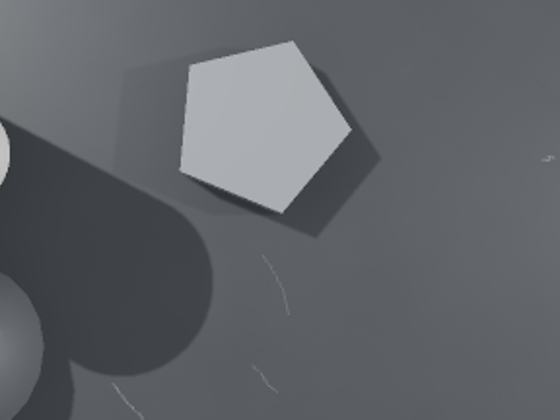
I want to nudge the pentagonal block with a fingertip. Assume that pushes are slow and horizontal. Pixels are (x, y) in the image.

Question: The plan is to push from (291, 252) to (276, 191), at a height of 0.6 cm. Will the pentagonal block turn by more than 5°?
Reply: No

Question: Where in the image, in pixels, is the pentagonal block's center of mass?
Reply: (258, 126)

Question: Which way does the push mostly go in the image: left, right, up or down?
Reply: up
